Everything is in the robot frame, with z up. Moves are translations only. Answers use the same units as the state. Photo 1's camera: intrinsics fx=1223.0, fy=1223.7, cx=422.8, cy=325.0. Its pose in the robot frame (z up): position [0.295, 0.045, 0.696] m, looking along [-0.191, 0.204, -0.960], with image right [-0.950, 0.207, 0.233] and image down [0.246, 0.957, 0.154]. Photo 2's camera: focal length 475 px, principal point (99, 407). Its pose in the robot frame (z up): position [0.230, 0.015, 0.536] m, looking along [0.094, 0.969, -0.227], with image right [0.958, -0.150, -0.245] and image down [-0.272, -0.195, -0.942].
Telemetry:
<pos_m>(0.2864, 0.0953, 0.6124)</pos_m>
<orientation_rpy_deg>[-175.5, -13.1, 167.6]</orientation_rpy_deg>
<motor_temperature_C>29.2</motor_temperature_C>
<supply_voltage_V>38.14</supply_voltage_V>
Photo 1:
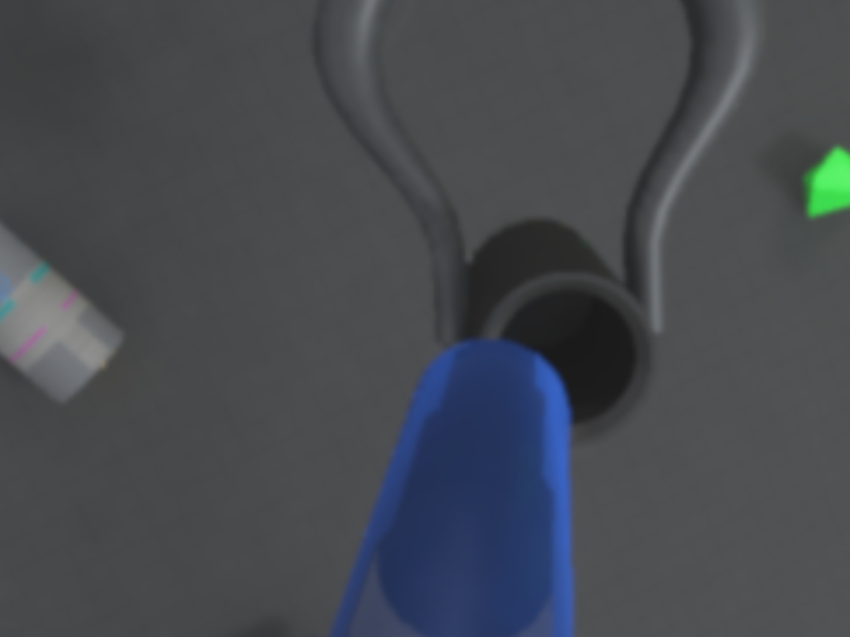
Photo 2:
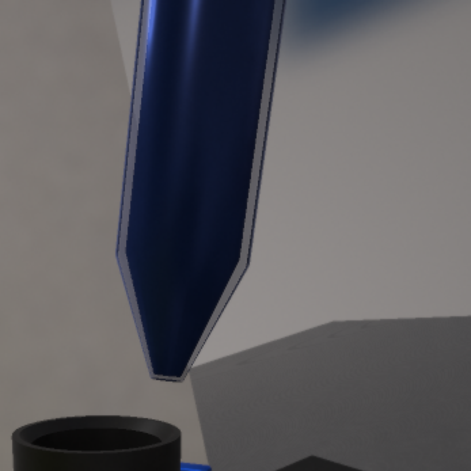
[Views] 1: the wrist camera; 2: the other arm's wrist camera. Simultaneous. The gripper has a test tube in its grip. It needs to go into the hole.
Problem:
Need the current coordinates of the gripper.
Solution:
(0.2864, 0.0953, 0.6124)
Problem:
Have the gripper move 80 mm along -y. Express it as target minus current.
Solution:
(0.0000, -0.0800, 0.0000)
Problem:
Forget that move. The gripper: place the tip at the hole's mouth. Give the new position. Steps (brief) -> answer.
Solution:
Now at (0.2864, 0.0953, 0.6124)
Move by (-0.0135, 0.0033, -0.0061)
x: 0.2864 - 0.0135 = 0.2729
y: 0.0953 + 0.0033 = 0.0986
z: 0.6124 - 0.0061 = 0.6063
Final answer: (0.2729, 0.0986, 0.6063)
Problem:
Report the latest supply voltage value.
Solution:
38.14 V
